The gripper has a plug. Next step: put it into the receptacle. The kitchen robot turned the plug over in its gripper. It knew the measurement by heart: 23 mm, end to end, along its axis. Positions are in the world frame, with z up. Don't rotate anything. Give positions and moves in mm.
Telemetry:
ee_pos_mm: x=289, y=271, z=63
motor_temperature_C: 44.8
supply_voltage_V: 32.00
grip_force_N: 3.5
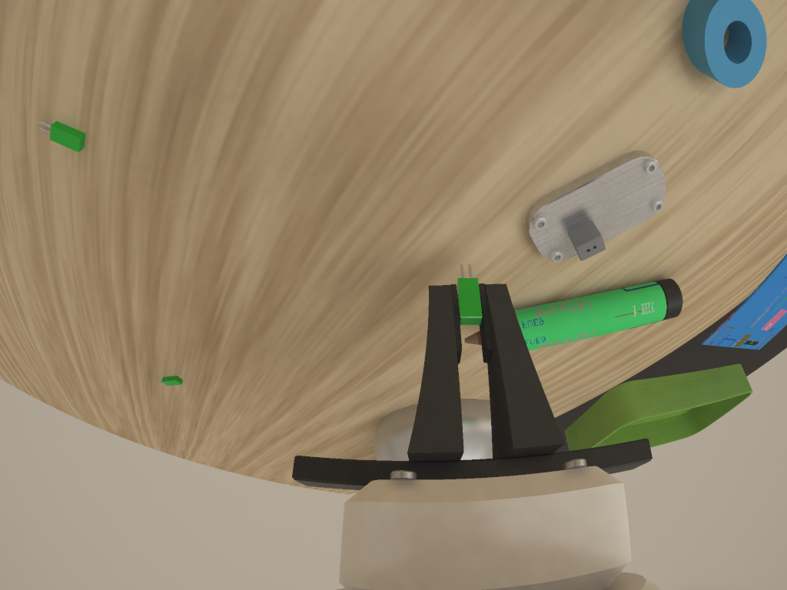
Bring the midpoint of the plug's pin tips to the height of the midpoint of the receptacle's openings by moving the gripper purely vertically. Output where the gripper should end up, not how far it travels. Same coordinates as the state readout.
x=289, y=271, z=62
